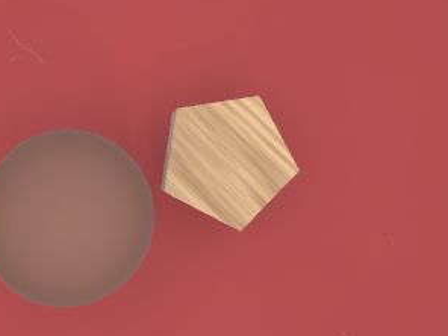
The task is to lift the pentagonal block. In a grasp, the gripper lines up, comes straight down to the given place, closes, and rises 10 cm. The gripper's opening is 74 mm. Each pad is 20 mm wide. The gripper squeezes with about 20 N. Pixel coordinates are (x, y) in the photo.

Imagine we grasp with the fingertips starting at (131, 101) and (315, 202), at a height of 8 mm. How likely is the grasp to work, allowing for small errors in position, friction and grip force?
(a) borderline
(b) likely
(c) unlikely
b
